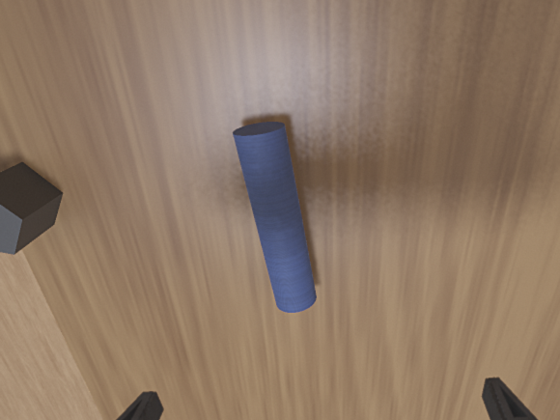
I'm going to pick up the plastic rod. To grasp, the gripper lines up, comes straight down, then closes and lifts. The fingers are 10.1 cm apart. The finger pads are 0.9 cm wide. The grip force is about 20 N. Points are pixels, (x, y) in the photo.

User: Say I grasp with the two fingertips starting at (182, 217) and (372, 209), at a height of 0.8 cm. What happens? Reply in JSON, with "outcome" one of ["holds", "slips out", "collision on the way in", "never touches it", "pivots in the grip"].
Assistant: {"outcome": "holds"}
